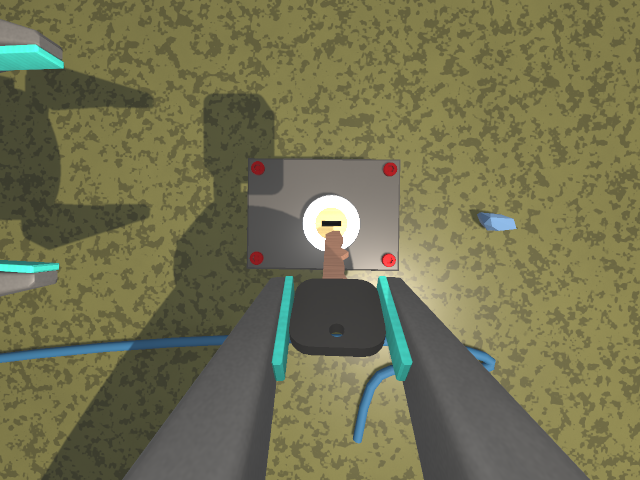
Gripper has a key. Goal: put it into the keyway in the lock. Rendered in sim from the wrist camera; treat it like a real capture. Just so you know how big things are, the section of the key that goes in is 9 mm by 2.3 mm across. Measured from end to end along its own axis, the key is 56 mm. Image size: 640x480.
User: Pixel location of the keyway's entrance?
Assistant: [331, 223]
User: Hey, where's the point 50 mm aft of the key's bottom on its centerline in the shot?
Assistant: [336, 329]
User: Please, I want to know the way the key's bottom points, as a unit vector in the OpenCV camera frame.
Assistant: [0.05, -0.53, 0.85]
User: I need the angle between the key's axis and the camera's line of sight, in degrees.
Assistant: 30°
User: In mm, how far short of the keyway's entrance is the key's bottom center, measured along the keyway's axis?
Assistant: Unclear when looking along the axis: roughly 0 to 13 mm. A side view would help.
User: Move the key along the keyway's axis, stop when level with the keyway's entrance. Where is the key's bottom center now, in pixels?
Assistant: [335, 233]
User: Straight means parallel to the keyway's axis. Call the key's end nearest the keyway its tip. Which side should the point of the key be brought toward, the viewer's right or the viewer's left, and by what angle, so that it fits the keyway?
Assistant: The viewer's left, 2°
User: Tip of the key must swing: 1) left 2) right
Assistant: 1
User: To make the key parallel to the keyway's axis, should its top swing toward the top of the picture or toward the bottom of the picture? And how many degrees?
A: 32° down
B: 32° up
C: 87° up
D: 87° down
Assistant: B
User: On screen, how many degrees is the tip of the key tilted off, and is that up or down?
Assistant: 32°, up
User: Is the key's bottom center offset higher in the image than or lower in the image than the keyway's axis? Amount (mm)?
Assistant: Lower, 4.6 mm
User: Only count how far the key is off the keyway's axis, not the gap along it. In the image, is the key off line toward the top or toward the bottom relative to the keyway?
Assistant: Toward the bottom
